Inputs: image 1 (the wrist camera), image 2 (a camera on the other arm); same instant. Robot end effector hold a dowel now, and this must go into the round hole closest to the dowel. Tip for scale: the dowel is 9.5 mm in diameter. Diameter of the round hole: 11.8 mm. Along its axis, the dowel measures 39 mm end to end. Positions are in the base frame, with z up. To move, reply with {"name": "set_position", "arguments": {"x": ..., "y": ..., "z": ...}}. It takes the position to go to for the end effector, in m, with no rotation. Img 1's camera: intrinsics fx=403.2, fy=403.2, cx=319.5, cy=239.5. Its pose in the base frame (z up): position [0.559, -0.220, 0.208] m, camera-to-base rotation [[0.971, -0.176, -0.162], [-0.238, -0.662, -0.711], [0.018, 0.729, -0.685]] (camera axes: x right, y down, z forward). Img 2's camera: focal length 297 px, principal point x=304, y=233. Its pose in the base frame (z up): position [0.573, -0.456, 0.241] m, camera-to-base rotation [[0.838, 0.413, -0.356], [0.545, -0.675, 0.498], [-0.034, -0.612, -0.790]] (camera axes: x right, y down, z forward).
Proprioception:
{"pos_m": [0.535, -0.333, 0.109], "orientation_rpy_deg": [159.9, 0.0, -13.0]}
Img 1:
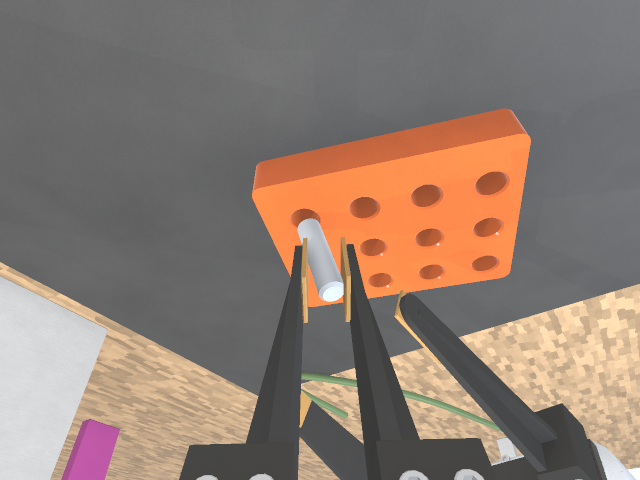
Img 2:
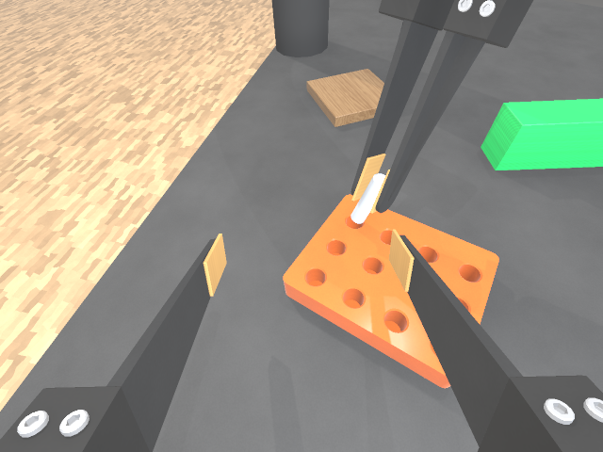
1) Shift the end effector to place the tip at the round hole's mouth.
{"name": "set_position", "arguments": {"x": 0.533, "y": -0.333, "z": 0.105}}

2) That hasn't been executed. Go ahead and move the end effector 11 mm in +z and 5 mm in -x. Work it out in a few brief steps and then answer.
Now at [0.535, -0.333, 0.109]
Move by [-0.005, 0.000, 0.011]
x: 0.535 - 0.005 = 0.530
y: -0.333 + 0.000 = -0.333
z: 0.109 + 0.011 = 0.120
So: {"name": "set_position", "arguments": {"x": 0.530, "y": -0.333, "z": 0.120}}

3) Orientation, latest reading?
[159.9, 0.0, -13.0]
